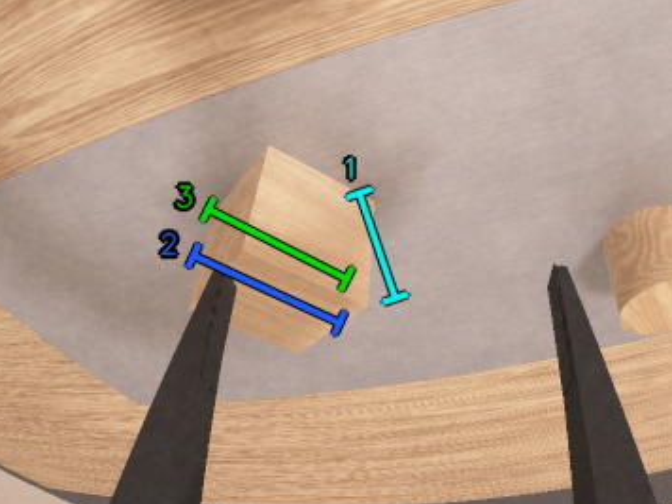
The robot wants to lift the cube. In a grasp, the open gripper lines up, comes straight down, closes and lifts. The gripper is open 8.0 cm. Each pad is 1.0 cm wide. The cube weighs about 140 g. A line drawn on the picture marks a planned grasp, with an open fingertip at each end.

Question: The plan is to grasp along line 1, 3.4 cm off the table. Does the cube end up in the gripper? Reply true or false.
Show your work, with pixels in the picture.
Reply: Open fingertips: (359, 193) and (395, 298)
Way in: clear.
The fingers overlap it by 2.7 cm from their tips.
They meet a corner or a slope.
That's too steep for friction to hold.
Answer: false
